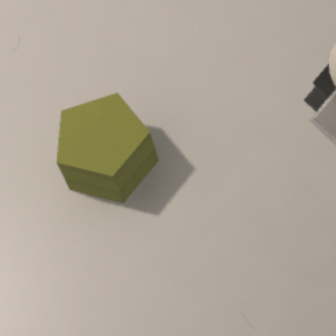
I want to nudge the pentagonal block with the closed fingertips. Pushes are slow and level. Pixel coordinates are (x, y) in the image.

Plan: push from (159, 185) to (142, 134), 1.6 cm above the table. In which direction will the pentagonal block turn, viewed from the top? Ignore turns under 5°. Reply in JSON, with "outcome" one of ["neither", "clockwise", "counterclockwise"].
{"outcome": "counterclockwise"}
